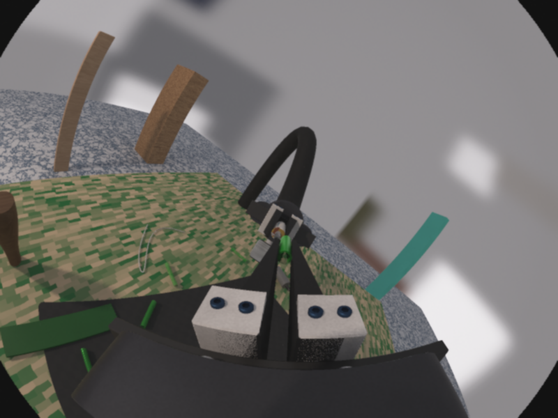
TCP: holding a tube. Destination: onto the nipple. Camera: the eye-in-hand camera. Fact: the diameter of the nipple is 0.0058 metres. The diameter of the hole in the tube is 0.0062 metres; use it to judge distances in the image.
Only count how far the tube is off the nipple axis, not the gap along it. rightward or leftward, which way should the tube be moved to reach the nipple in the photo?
leftward

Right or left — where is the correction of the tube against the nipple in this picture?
Left

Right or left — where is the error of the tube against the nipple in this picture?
Right
